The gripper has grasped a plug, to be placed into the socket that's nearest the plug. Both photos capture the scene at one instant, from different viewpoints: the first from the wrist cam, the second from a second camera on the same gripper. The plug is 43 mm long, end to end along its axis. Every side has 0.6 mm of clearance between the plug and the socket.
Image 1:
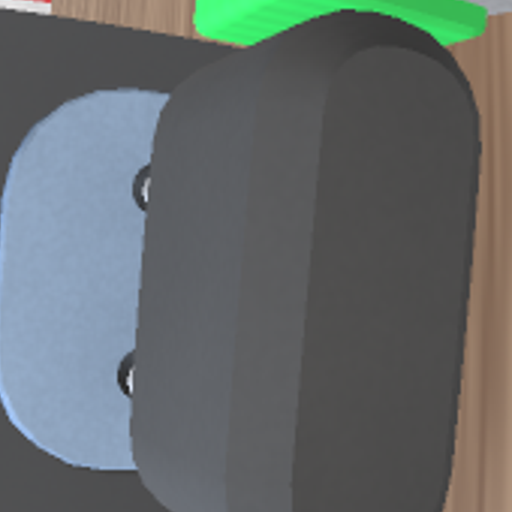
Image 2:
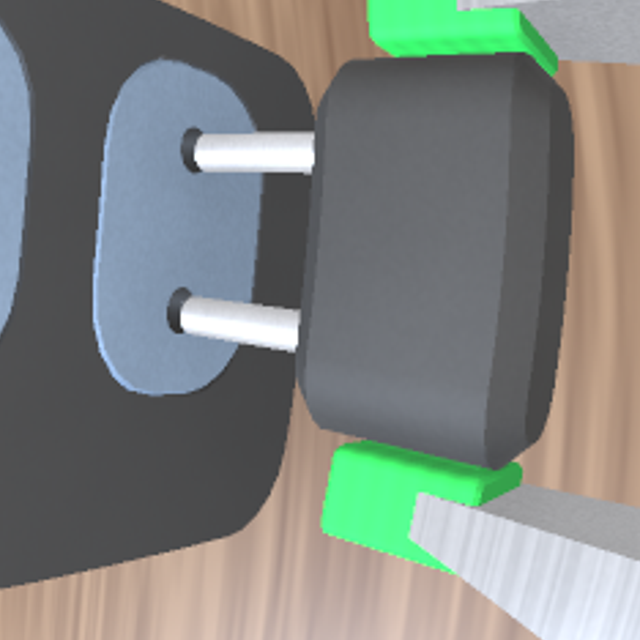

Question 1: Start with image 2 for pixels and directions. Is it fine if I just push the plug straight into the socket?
Yes. It's lined up and straight, so slide it straight in.

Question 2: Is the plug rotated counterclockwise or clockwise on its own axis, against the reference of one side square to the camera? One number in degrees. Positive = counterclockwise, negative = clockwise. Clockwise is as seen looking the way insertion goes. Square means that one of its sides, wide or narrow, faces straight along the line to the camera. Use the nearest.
-3.5
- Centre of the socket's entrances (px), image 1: [149, 281]
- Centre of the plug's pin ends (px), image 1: [154, 285]
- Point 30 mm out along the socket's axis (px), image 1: [281, 290]
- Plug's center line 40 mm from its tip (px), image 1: [360, 302]
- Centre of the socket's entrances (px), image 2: [188, 230]
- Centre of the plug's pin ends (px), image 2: [196, 233]
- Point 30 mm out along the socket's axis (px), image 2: [422, 248]
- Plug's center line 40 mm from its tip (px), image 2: [526, 262]
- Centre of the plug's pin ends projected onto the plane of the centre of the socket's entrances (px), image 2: [189, 233]
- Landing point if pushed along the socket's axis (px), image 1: [150, 285]
